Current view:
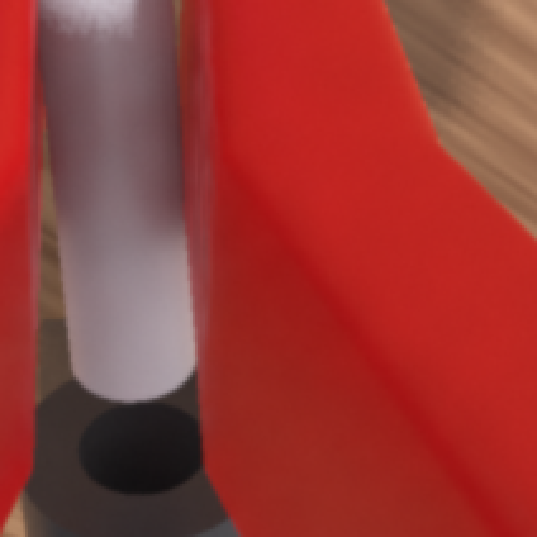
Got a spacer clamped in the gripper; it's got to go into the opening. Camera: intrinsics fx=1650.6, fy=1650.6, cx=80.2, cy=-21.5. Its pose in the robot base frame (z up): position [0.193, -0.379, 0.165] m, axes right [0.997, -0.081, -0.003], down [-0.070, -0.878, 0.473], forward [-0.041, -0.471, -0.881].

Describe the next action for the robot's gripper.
It's lined up and straight, so guide it straight in.

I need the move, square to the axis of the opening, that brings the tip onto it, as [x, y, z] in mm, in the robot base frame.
[0.1, 0.0, 0.0]

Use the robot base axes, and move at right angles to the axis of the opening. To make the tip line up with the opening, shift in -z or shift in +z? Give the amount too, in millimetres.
0 mm

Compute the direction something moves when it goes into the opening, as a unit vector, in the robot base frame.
[0.00, -1.00, 0.00]

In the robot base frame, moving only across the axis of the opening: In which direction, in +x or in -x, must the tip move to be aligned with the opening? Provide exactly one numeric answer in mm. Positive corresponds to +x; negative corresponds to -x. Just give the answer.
0

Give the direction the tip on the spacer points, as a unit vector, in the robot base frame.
[0.00, -1.00, 0.00]
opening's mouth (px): (142, 447)
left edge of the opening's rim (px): (77, 452)
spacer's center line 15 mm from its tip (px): (117, 168)
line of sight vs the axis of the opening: 46°
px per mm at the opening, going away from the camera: 10.7
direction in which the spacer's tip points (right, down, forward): [0.08, 0.88, 0.47]
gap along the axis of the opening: 8 mm
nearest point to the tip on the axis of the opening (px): (134, 357)
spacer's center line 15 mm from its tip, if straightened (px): (117, 168)
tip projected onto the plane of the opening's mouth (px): (141, 447)
